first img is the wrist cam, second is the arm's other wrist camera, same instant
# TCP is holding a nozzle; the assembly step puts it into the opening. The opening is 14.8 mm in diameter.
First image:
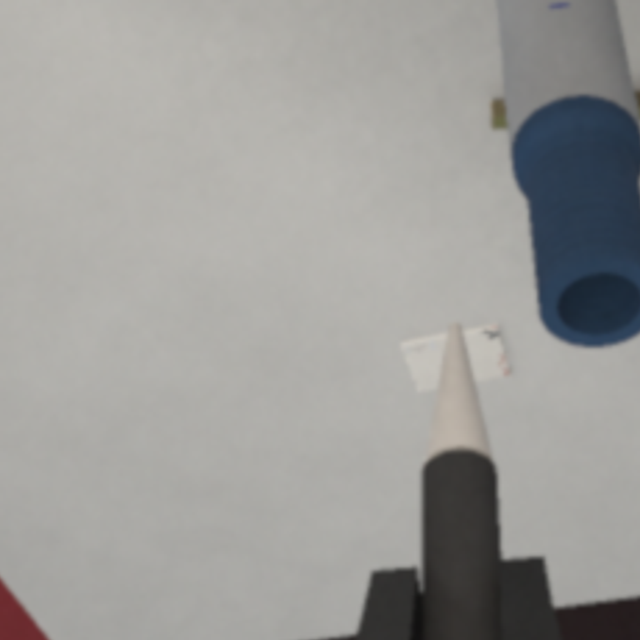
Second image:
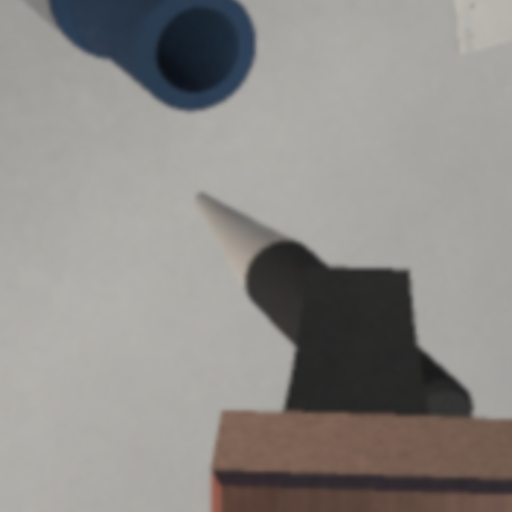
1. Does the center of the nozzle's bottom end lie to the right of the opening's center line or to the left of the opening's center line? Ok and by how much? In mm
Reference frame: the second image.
2.1 mm left
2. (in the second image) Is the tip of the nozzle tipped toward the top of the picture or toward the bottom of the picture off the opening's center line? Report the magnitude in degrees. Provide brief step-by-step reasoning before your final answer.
Tip at [200, 198]
30 mm back along its center line: [275, 269]
If it were straight, that would be at [274, 268]
The difference has a component of 1.9 px toward the bottom of the picture
At about 5.91 px/mm, that's 1.9 / 5.91 = 0.3 mm
Its back end leans asin(0.3 / 30) = 1° that way, so its tip points toward the top of the picture
Answer: 1° up
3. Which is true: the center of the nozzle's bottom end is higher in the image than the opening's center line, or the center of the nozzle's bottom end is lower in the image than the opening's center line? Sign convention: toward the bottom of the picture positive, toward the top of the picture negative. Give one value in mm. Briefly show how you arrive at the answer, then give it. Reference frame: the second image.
Tip at [200, 198], opening at [197, 50]
Gap along the axis ≈ 3.4 mm
Pushed straight in, it lands at [193, 191]
Its miss has a component of 139.1 px toward the bottom of the picture
Scale that way ≈ 5.56 px/mm
Offset = 139.1 / 5.56 = 25.0 mm
Answer: 25.0
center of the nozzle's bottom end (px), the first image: [455, 327]
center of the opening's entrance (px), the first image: [599, 304]
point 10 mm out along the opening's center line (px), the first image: [605, 346]
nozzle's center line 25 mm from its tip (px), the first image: [458, 438]
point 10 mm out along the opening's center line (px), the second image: [221, 67]
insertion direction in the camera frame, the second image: [-0.47, -0.33, 0.82]
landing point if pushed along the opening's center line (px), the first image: [454, 313]
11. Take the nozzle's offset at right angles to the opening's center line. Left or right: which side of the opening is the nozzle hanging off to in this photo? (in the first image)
left
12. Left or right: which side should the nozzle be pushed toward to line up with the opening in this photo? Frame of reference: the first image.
right
